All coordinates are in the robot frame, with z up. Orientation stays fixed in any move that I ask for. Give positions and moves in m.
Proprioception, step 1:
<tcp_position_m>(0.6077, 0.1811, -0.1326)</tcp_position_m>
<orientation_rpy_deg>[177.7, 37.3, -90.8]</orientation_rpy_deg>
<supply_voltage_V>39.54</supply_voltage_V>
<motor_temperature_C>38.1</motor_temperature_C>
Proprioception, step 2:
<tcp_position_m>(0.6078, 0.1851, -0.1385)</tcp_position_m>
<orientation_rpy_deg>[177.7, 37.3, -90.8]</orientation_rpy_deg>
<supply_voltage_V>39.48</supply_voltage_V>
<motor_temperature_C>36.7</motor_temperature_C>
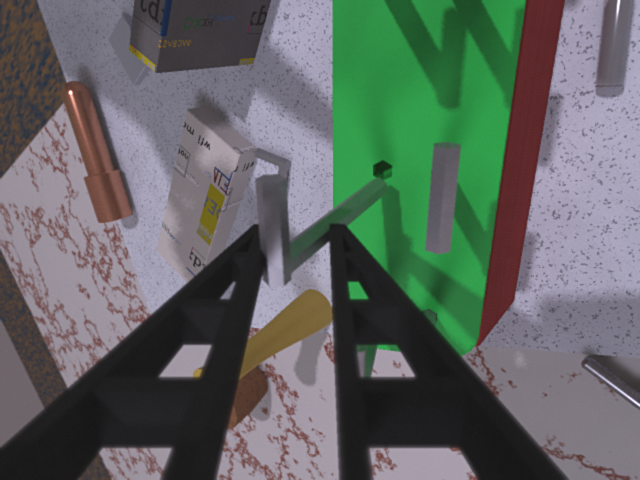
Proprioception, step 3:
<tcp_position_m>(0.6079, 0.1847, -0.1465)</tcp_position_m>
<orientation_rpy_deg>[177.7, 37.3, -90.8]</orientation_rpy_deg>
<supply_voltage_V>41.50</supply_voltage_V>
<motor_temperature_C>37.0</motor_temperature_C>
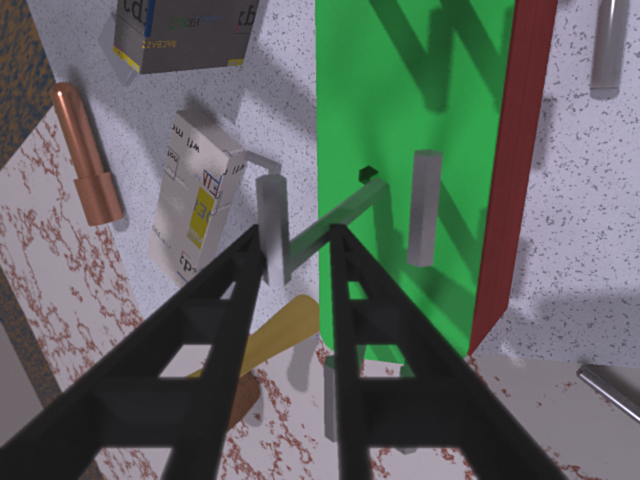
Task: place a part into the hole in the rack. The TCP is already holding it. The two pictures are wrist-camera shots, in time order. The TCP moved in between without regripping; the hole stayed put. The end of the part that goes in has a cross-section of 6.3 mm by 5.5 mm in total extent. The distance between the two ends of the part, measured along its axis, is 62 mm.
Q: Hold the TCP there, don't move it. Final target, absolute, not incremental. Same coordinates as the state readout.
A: (0.6079, 0.1847, -0.1465)

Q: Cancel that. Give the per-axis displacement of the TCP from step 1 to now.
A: (0.0002, 0.0036, -0.0139)

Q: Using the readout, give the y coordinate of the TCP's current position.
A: 0.1847
